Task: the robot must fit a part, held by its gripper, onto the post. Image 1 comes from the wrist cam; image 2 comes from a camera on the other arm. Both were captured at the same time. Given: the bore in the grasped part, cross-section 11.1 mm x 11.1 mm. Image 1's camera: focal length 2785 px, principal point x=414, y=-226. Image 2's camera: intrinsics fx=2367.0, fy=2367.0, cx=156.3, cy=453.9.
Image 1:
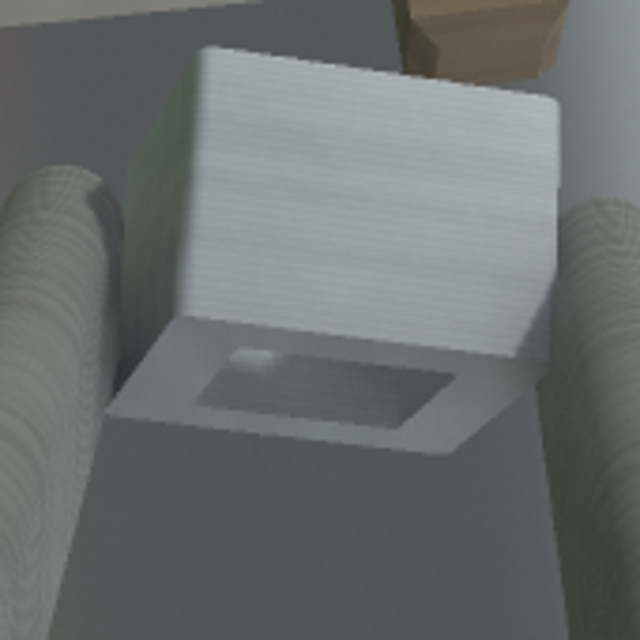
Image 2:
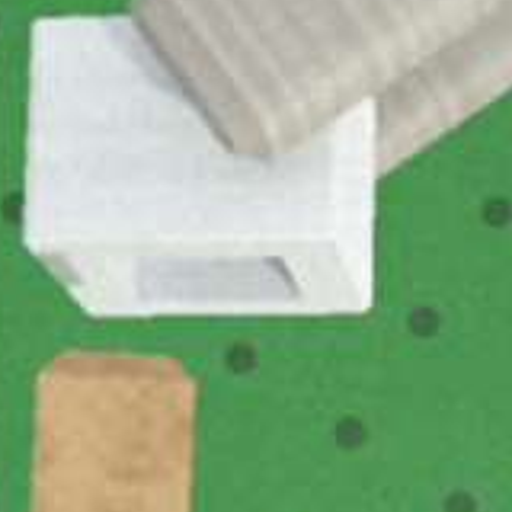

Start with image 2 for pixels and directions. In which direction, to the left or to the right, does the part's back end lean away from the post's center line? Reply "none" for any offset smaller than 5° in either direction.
none

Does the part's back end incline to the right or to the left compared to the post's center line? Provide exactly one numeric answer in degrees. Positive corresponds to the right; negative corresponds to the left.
-1.2

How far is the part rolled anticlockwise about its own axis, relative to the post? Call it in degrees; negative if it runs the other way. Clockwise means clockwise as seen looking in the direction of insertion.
-13.6

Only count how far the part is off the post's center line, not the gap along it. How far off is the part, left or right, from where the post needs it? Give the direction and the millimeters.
5 mm right

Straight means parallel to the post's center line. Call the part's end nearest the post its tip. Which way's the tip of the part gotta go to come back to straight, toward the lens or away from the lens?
Away

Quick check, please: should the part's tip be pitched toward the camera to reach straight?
No

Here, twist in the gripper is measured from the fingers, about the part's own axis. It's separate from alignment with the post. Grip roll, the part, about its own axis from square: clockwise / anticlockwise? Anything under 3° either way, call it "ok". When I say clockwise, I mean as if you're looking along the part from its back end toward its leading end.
Clockwise

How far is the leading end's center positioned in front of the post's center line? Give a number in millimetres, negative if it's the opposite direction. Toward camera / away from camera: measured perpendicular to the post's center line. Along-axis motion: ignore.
-10

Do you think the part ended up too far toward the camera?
No

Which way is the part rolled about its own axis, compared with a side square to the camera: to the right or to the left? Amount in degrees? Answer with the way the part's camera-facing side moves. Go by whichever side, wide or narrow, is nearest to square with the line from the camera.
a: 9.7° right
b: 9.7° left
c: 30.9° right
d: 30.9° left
b
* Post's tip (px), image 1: x=489, y=64
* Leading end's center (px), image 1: x=336, y=133
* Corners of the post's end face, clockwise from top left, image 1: x=438, y=49, x=546, y=36, x=537, y=78, x=433, y=91
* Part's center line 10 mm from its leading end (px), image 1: x=325, y=318
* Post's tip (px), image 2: x=115, y=354
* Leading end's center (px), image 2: x=204, y=279
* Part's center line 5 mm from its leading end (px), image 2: x=206, y=201
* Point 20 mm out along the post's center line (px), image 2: x=134, y=7
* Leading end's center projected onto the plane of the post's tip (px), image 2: x=200, y=362
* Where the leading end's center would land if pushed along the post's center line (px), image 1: x=323, y=44
